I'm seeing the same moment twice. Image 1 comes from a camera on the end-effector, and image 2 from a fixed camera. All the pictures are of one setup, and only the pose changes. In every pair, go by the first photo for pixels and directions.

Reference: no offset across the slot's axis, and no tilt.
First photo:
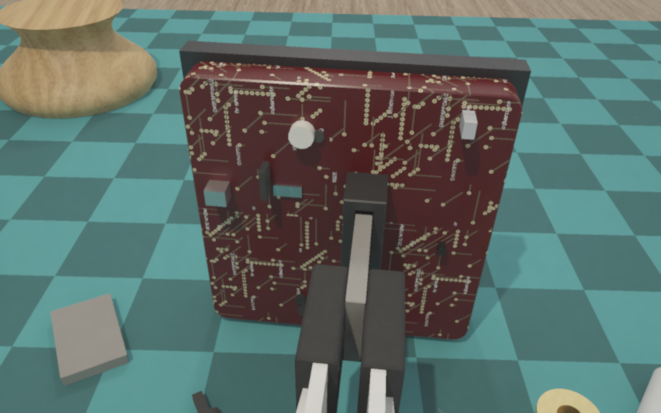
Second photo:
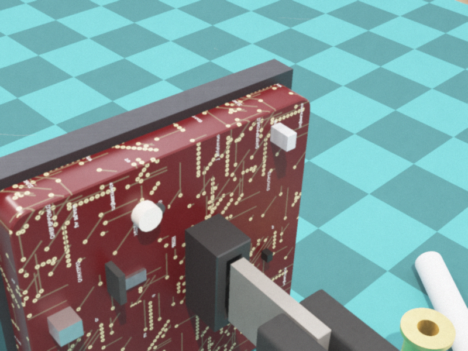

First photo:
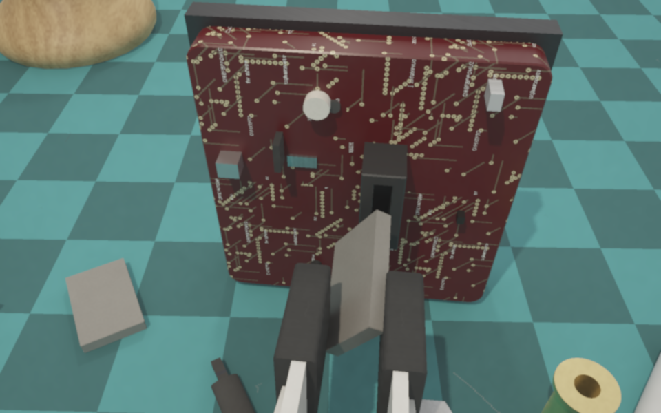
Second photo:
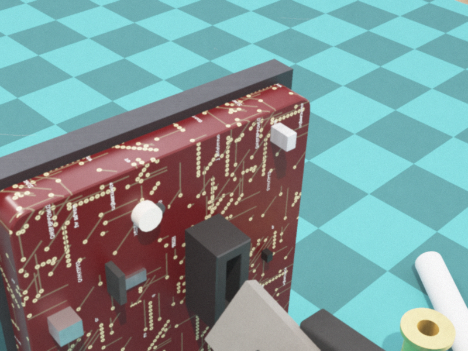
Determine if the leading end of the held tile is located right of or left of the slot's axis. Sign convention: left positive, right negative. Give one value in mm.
5.1
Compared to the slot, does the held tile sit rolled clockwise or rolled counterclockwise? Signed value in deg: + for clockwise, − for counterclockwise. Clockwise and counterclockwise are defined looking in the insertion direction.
31
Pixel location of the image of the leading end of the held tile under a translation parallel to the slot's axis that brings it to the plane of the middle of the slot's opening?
(362, 218)

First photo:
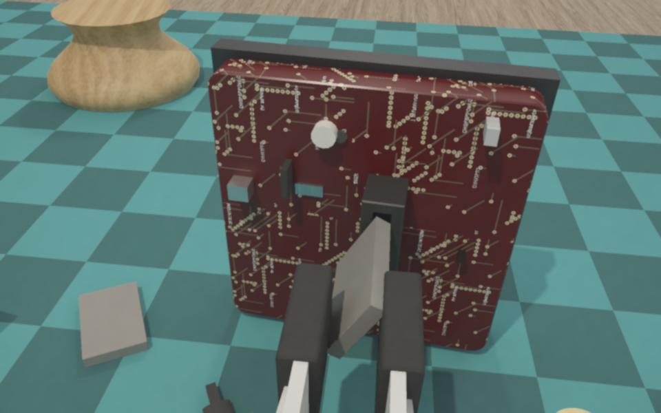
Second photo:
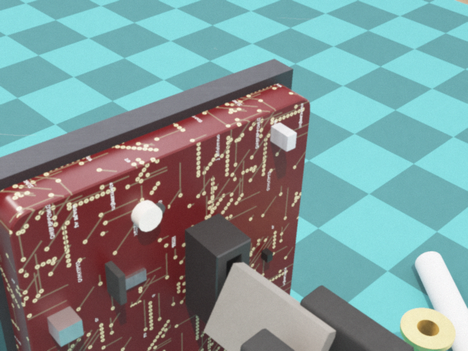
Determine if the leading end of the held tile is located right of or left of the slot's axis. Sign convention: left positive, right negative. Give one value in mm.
4.9
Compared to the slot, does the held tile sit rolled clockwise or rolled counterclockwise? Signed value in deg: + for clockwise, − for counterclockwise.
29
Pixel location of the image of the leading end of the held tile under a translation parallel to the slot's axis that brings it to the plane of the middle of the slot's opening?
(363, 241)

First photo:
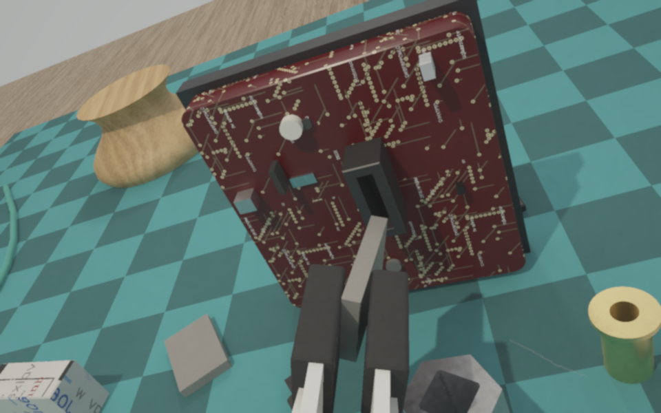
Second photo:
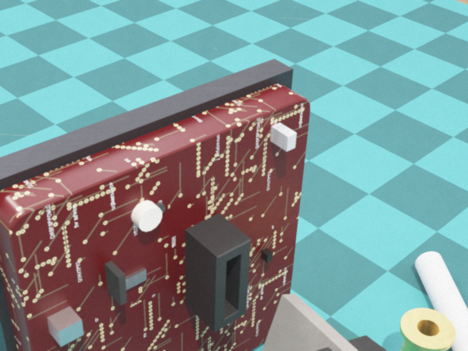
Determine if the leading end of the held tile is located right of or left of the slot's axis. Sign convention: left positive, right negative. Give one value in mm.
-1.3
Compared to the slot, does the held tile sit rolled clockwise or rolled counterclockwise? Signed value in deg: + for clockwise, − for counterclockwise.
22
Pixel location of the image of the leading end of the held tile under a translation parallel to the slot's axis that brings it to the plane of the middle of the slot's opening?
(379, 208)
